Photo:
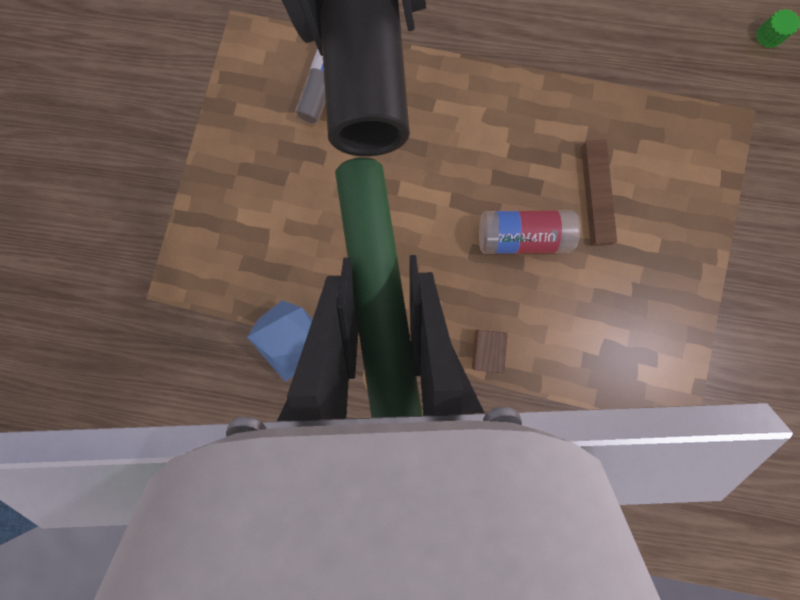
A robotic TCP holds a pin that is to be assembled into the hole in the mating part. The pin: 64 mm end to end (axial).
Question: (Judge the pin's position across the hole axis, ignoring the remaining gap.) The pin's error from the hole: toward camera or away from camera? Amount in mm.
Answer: Away from camera, 12.8 mm.
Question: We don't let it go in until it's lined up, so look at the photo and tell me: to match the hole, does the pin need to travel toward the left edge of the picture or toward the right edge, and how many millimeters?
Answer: Toward the right edge, 3.0 mm
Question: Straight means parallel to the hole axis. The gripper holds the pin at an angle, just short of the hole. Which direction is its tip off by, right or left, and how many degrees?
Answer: Left, 4 degrees
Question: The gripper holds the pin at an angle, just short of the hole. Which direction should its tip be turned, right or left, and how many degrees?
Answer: Right, 4 degrees
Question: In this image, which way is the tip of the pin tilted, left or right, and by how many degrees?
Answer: Left, 4 degrees
